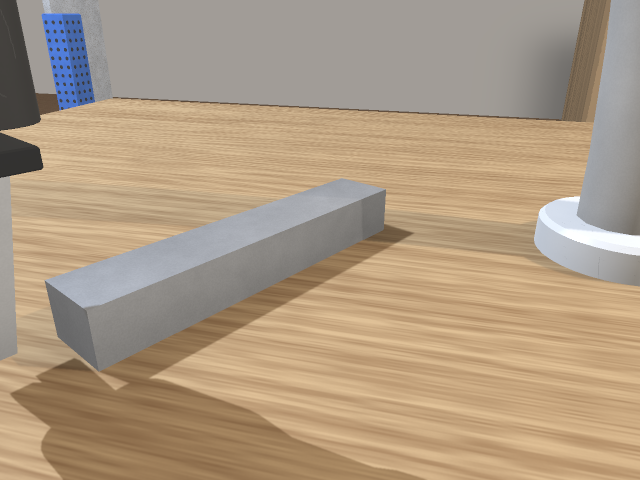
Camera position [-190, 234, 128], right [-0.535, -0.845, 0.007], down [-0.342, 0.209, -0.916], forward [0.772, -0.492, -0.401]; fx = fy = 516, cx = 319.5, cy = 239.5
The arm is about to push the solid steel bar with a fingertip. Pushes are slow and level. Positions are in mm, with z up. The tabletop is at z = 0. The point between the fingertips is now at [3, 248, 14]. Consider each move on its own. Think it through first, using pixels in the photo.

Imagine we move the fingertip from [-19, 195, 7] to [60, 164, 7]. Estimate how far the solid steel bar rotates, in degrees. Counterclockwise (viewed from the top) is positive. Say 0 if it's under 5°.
Center of mass: [252, 249]
Path: [165, 354] to [179, 259]
Looking along the push, its line passes 39 mm left of the center of mass.
Pushing on the left turns it clockwise.
Answer: -35

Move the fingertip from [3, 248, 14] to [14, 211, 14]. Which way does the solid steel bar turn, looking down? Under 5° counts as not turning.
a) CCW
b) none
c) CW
Center of mass: [252, 249]
Path: [1, 354] to [102, 312]
The line of the push goes through the center of mass.
That leaves almost no lever to turn it.
Answer: b
